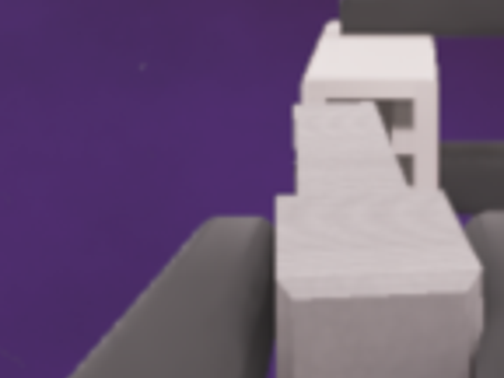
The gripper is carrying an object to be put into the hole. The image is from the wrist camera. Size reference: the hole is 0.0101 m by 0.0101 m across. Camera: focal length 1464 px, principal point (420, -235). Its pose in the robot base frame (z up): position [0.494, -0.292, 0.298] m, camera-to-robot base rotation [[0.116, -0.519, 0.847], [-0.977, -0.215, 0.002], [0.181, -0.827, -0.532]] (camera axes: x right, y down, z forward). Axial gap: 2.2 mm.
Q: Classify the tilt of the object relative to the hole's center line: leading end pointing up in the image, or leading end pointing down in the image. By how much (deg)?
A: 1.7° down
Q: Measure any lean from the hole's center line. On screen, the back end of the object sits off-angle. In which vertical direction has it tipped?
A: Up
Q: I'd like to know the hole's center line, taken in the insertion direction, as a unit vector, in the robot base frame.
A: [0.82, 0.00, -0.57]
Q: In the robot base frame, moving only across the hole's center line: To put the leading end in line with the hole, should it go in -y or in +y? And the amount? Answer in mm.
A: 4.0 mm -y
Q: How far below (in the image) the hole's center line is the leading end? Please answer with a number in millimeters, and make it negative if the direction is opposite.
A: -0.3
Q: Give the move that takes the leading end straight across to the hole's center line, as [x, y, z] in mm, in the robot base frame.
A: [0.3, -4.0, 0.4]
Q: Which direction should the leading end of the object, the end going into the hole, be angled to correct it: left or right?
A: right
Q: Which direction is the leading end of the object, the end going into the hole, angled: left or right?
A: left
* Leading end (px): (334, 143)
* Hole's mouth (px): (370, 142)
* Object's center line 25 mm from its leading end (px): (343, 191)
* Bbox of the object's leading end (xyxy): [294, 102, 374, 184]
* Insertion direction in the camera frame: [-0.01, 0.04, 1.00]
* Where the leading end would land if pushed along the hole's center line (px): (335, 139)
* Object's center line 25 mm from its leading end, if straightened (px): (320, 199)
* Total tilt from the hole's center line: 5.3°
